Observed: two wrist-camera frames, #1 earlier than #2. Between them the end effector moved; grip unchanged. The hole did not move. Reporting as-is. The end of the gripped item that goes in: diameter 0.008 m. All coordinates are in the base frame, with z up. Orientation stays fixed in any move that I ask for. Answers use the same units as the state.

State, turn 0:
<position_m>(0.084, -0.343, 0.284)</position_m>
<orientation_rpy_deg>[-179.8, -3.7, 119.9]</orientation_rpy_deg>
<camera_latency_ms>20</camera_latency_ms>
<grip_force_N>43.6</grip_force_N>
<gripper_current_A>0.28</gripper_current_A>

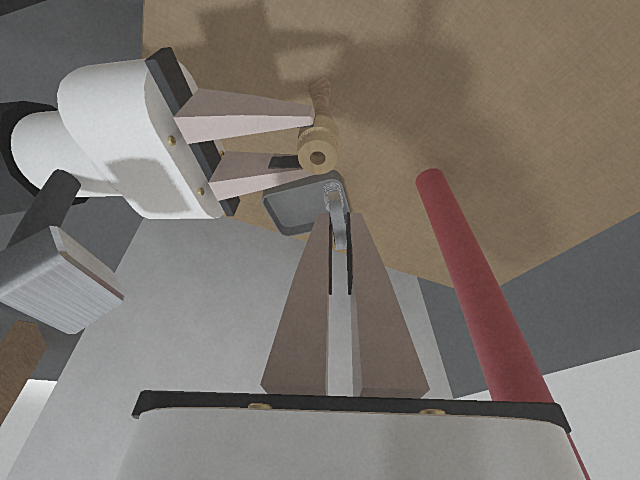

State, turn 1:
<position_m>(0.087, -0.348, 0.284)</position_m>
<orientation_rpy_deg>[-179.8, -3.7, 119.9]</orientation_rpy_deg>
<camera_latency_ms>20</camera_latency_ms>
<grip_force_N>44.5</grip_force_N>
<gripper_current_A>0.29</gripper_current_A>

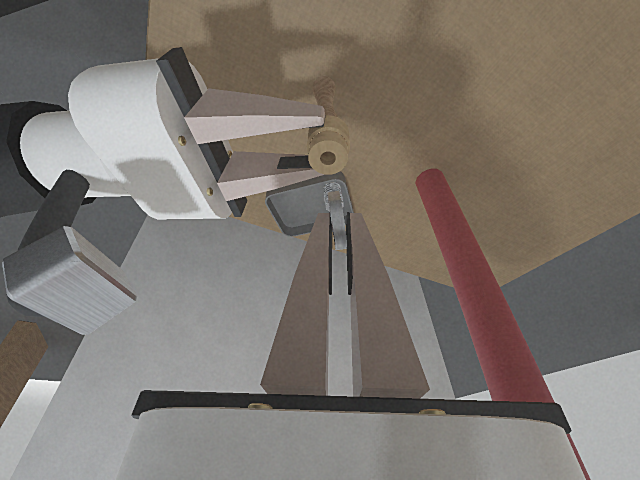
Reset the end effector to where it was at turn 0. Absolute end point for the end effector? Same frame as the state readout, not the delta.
(0.084, -0.343, 0.284)

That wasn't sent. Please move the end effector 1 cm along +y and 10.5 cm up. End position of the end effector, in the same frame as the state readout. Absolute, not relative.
(0.087, -0.338, 0.389)
